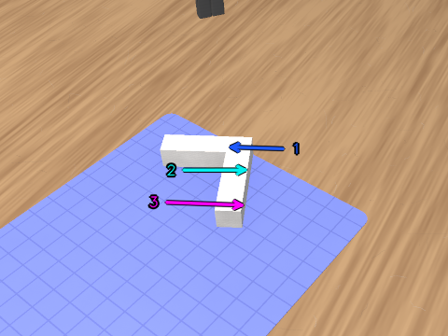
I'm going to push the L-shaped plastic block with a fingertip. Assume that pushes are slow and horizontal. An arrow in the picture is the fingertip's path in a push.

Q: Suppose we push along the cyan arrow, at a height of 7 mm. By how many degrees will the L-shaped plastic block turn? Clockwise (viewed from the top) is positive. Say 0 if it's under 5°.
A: 0
